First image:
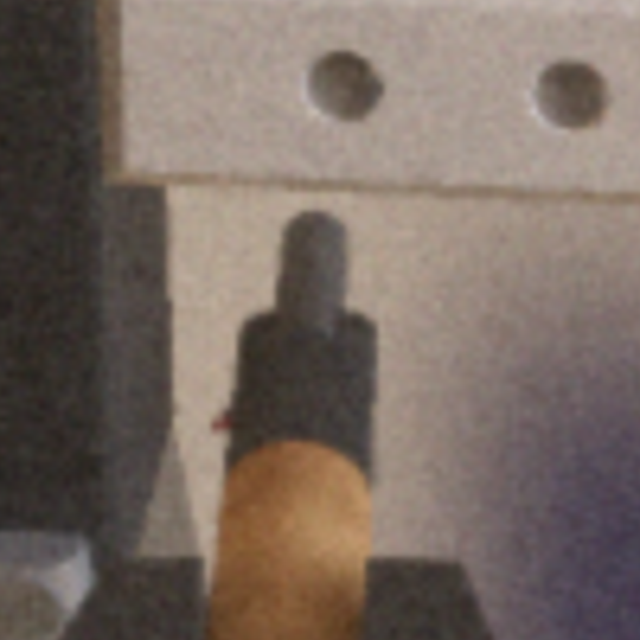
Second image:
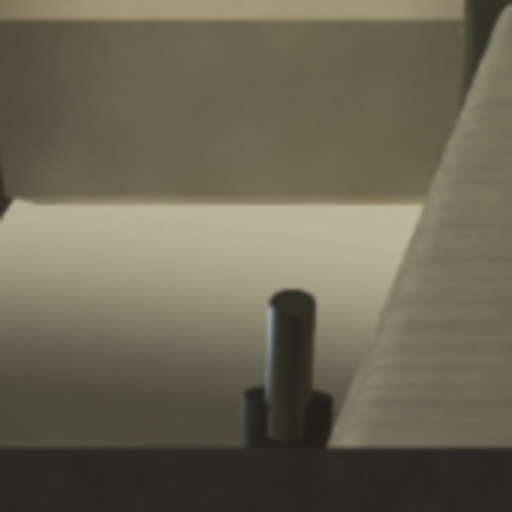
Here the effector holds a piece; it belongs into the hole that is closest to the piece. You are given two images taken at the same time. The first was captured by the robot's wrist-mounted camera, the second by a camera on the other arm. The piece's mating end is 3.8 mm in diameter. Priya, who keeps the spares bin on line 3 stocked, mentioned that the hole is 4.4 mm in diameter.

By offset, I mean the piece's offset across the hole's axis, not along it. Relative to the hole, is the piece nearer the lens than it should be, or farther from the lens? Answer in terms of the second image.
Nearer
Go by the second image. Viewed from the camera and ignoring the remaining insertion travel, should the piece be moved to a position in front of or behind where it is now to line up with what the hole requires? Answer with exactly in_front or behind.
behind
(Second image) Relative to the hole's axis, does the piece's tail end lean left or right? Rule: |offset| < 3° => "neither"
left
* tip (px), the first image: (315, 238)
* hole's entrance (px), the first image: (342, 87)
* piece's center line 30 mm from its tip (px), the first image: (290, 576)
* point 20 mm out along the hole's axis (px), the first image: (295, 260)
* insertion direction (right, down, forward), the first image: [0.09, -0.31, 0.95]
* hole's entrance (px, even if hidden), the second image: (288, 166)
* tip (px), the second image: (292, 301)
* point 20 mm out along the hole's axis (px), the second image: (301, 373)
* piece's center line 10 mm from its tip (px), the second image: (288, 406)
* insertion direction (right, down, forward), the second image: [0.00, -0.91, -0.42]
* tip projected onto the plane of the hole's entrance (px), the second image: (285, 194)
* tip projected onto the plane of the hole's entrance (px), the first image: (336, 156)
